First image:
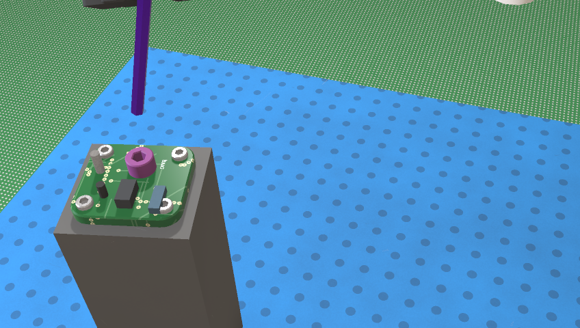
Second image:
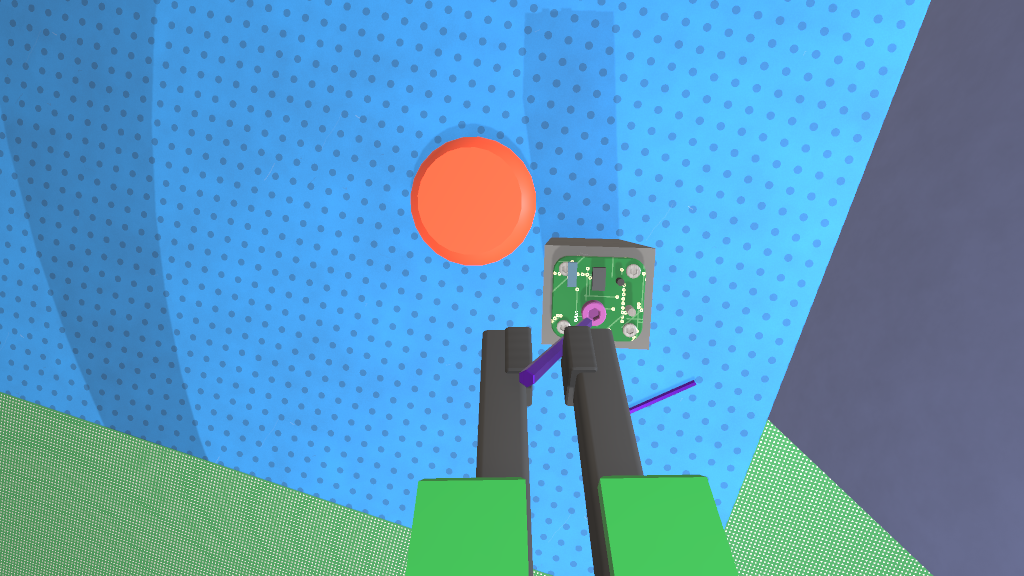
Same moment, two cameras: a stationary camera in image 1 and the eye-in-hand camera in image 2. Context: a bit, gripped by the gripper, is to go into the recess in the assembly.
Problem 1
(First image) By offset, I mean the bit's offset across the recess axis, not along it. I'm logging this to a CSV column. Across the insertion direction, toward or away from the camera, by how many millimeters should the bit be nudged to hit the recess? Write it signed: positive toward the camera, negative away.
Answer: -2.3
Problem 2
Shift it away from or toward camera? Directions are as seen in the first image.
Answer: Away
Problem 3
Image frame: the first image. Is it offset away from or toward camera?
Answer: Toward
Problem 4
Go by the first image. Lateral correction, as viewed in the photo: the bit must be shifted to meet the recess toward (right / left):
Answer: Left
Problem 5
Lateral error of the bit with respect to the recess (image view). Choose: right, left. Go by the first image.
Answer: Right
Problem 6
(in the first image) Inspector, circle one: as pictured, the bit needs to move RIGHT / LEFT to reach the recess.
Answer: Left
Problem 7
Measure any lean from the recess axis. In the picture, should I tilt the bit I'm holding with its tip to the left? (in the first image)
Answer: No
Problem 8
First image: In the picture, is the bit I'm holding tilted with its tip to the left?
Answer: Yes
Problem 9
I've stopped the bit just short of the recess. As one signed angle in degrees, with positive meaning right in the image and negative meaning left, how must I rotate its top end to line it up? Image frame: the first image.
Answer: -13.3°
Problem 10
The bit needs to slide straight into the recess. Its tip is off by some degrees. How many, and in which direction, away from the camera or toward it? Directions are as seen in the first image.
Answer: 6.2 degrees, away from the camera.
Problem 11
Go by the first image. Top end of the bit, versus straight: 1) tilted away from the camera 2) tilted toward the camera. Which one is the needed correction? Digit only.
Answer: 1
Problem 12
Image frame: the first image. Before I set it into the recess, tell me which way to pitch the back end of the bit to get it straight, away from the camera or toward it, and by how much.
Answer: Away from the camera by 6.2°
